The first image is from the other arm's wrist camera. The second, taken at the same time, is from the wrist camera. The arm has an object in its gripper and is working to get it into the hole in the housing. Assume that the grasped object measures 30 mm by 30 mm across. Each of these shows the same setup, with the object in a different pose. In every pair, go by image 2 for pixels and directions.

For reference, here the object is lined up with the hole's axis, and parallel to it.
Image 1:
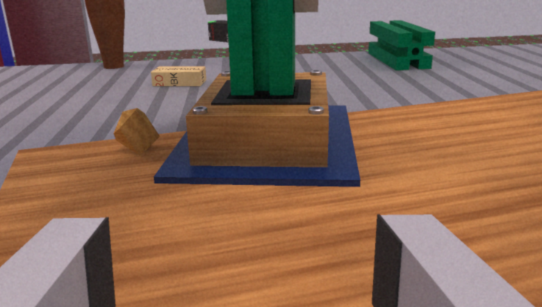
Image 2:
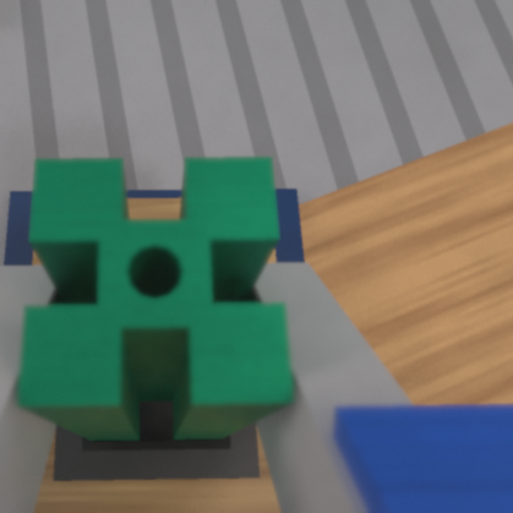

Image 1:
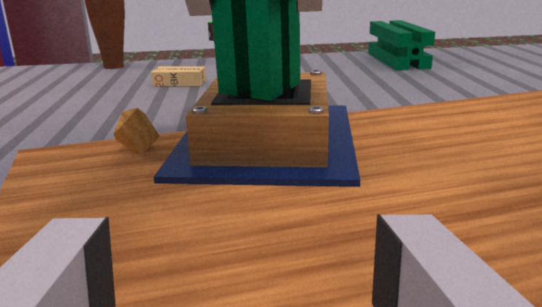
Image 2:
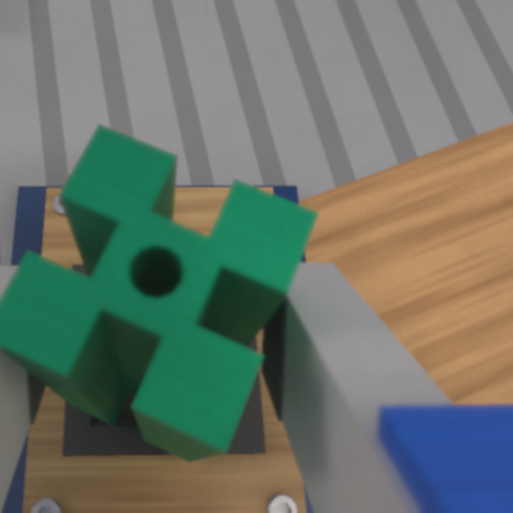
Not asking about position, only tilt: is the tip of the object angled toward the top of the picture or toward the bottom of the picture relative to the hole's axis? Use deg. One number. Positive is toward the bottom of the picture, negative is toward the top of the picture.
-3
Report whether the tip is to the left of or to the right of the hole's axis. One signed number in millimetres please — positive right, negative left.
-2
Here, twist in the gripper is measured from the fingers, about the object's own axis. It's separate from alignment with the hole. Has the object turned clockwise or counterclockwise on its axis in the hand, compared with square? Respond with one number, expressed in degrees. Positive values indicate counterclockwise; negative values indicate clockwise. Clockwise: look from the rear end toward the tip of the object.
-25
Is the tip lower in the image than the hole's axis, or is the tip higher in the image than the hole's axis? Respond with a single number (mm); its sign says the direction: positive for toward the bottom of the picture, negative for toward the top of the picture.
5
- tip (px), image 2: [156, 372]
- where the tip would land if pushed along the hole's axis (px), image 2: [156, 374]
